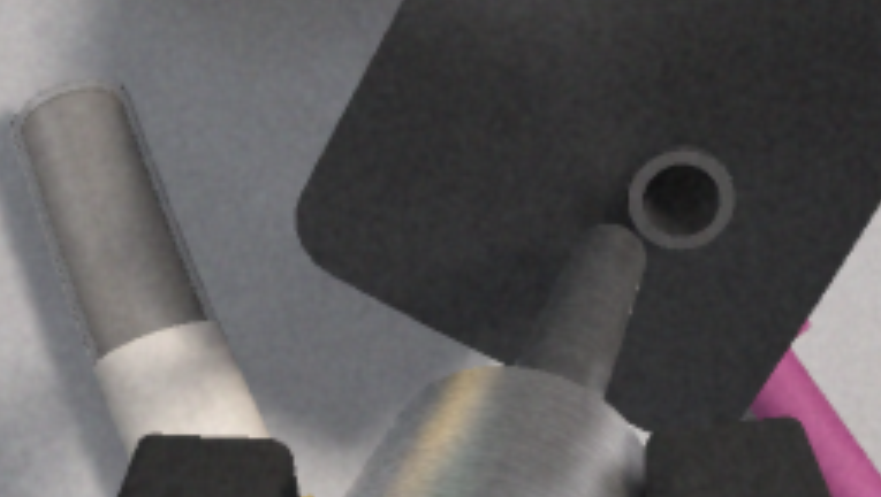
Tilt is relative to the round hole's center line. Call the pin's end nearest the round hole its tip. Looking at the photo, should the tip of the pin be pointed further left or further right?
It should be pointed further left.
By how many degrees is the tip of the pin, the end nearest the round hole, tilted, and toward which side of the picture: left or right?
8° to the right
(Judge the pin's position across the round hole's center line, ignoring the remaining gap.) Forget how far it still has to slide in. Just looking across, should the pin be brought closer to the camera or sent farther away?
closer
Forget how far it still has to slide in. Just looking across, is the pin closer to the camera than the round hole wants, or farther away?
farther away
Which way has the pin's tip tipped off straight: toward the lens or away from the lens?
Away from the lens, by 2°.
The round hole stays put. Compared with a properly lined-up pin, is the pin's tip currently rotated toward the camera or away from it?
The tip is rotated 2° away from the camera.
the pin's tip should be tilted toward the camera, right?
yes
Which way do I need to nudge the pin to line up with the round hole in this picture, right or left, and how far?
Right, 7.1 mm
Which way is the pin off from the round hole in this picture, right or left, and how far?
Left, 7.1 mm
